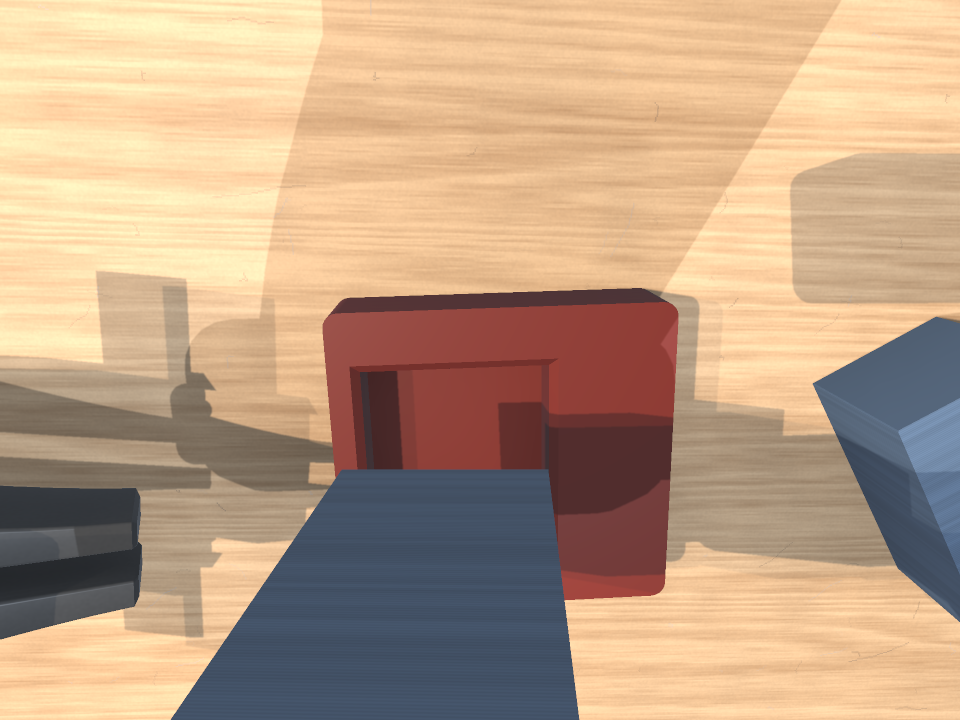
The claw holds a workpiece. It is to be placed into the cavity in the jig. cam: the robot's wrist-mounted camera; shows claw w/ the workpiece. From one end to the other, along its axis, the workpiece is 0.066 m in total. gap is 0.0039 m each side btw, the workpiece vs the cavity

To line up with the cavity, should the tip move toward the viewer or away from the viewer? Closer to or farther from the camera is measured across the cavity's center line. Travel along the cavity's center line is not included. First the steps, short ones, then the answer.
Tip at (447, 563), cavity at (458, 459)
Gap along the axis ≈ 41.4 mm
Pushed straight in, it lands at (446, 468)
Its miss has a component of 8.9 px away from the viewer
Scale that way ≈ 3.89 px/mm
Offset = 8.9 / 3.89 = 2.3 mm
Final answer: Toward
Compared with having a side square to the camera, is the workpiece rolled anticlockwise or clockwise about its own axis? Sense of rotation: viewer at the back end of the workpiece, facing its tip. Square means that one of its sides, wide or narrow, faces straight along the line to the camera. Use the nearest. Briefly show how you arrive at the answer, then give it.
Across its tip, its midline runs from (348, 562) to (548, 564)
Square to the camera, that would run from (349, 544) to (545, 583)
So it's rolled about 12° anticlockwise
Final answer: Anticlockwise
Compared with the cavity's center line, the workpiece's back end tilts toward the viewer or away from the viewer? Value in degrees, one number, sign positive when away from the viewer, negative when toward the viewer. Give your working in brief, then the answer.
Tip at (447, 563)
30 mm back along its center line: (425, 672)
If it were straight, that would be at (448, 682)
The difference has a component of 9.9 px toward the viewer
At about 6.15 px/mm, that's 9.9 / 6.15 = 1.6 mm
Its back end leans asin(1.6 / 30) = 3° that way, so its tip points away from the viewer
Final answer: -3
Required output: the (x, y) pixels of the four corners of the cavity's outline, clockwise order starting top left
(358, 374), (550, 367), (549, 537), (371, 546)
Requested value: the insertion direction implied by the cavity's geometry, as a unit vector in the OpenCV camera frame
[-0.05, -0.26, 0.96]
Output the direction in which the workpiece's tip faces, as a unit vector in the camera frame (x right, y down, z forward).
[0.05, -0.21, 0.98]
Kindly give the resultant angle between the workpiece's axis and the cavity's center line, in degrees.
7°
